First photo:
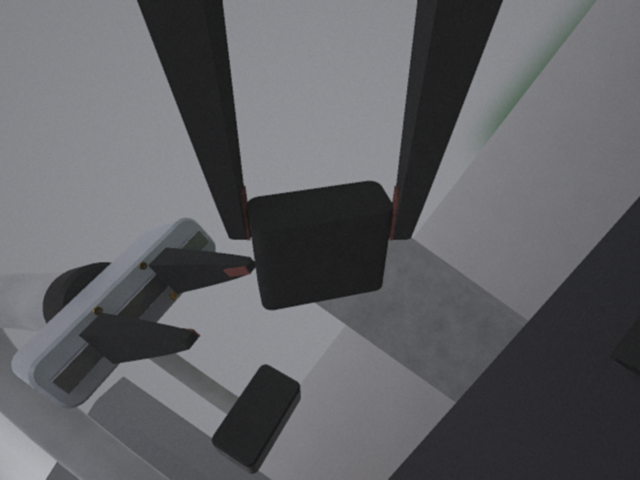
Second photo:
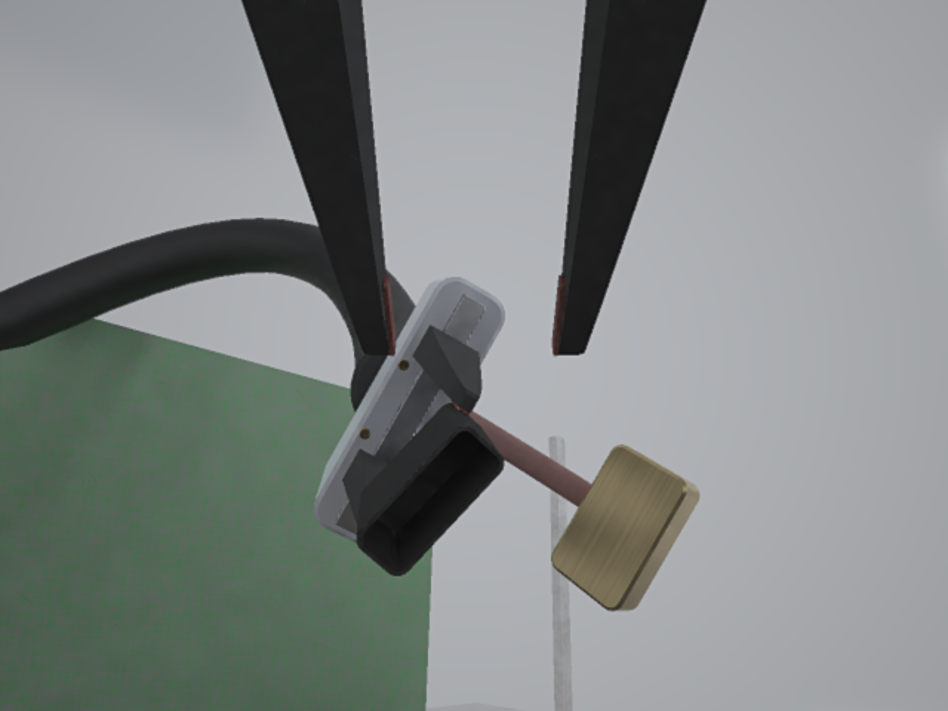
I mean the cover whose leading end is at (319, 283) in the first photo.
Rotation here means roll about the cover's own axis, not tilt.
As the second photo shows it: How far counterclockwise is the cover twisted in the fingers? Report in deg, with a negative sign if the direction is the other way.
-13.9
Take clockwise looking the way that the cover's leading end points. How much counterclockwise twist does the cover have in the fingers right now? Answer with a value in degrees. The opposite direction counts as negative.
+13.9
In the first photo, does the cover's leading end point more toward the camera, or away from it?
away
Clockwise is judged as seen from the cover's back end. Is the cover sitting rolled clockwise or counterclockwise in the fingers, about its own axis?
counterclockwise
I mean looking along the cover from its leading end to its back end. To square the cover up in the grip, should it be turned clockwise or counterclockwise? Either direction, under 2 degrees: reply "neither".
counterclockwise
